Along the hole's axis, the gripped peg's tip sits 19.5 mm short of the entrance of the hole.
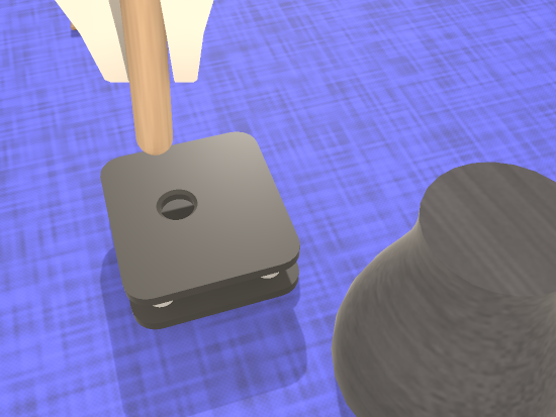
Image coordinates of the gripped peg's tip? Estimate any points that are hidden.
(155, 150)
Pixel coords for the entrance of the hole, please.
(176, 204)
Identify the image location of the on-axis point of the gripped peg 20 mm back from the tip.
(144, 28)
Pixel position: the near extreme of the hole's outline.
(179, 217)
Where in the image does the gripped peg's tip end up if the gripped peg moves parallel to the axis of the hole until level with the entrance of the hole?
(173, 231)
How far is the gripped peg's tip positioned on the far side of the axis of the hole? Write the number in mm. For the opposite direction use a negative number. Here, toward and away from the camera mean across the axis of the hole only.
-6.0
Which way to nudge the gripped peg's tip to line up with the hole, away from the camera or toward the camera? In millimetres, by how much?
away, 6.0 mm
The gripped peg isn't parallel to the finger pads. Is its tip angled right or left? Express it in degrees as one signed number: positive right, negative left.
-5
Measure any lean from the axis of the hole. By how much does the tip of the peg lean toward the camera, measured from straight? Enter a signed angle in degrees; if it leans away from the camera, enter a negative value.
3°
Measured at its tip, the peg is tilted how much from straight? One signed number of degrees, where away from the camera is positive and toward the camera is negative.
-3°
